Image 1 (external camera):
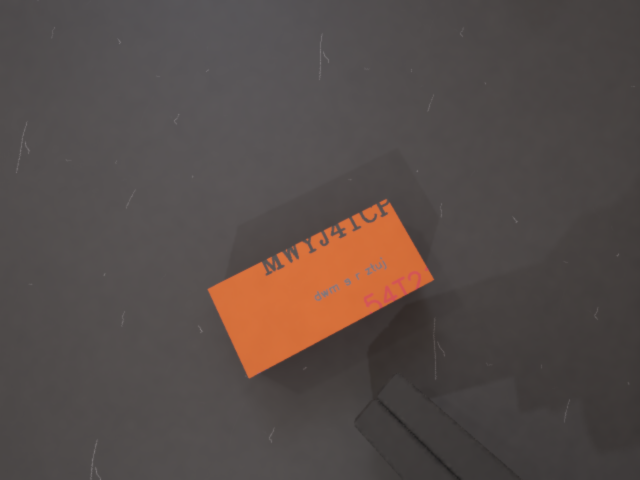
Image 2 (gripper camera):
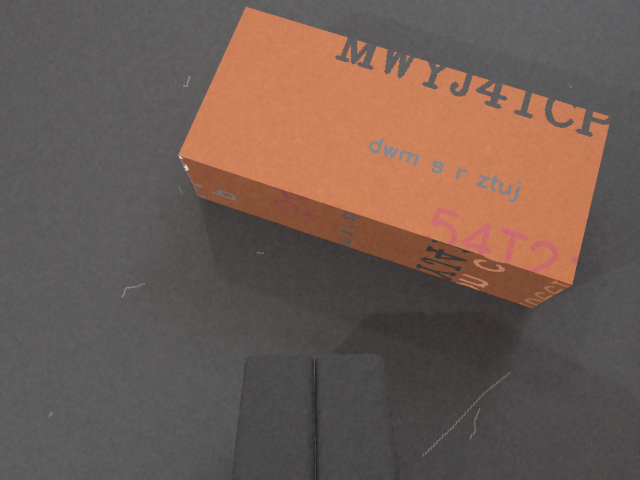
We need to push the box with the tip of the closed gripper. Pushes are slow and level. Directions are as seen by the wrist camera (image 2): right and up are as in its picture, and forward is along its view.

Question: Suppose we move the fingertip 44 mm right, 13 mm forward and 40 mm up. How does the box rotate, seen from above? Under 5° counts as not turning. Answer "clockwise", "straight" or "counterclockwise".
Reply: counterclockwise

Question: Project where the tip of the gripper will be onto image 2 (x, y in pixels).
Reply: [522, 184]
